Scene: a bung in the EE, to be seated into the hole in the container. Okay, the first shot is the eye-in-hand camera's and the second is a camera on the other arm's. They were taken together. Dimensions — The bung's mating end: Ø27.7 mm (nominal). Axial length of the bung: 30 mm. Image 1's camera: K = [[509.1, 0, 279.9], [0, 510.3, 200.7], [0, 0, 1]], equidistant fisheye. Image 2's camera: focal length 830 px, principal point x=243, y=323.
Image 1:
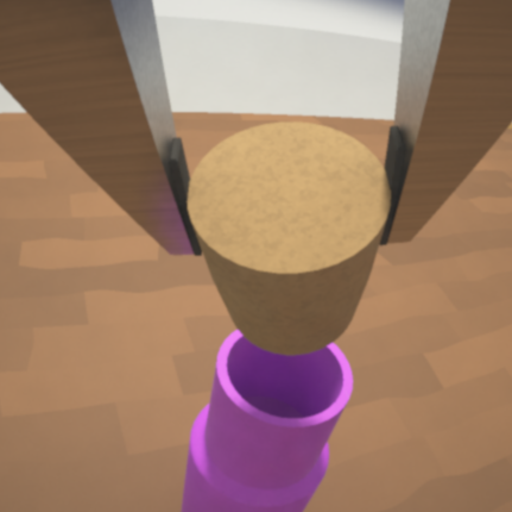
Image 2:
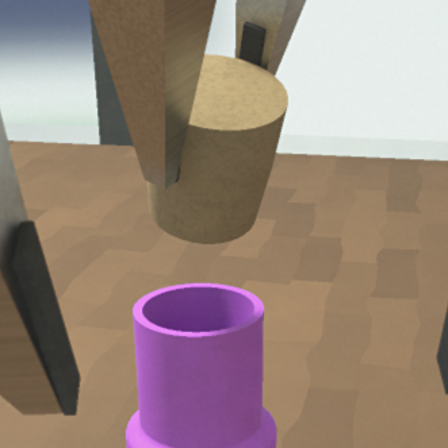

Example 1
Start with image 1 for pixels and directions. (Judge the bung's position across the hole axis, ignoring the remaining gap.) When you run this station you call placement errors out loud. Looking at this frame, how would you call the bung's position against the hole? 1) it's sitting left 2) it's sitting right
1
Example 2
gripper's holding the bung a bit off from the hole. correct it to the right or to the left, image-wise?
to the right
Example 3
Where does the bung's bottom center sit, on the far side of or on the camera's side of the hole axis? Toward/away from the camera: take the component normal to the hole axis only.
Camera's side
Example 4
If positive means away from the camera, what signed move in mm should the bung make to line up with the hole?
+6.0 mm
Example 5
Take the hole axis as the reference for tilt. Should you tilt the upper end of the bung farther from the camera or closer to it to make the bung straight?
farther
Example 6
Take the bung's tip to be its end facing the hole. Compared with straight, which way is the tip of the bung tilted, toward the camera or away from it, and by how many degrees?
Away from the camera, 20°
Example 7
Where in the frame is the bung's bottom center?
x=292, y=296
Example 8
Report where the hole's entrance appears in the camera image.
x=286, y=369
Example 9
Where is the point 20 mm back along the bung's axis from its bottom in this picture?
x=290, y=231
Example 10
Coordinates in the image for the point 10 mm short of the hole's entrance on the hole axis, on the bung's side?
x=295, y=341
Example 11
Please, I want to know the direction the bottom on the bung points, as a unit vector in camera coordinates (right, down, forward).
[0.04, 0.66, 0.75]
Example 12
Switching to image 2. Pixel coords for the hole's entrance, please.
x=198, y=308
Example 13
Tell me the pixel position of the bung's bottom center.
x=202, y=209
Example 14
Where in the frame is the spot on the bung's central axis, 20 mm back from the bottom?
x=211, y=133
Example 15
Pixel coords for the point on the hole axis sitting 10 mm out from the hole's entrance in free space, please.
x=197, y=270
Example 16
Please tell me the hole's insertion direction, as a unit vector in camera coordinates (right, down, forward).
[0.00, 0.91, 0.42]
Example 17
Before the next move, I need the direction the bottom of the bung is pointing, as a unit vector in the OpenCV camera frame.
[-0.13, 0.70, 0.70]
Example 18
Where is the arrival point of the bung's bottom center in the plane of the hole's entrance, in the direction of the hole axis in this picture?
x=205, y=319
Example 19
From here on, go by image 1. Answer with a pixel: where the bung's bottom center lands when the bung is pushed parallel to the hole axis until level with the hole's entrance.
x=266, y=384
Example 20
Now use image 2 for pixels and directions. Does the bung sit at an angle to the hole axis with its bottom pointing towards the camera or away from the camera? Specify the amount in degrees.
21 deg away
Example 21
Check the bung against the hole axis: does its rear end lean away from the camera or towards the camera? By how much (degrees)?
21 deg towards
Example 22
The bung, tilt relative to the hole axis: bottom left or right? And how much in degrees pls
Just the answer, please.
6 deg left
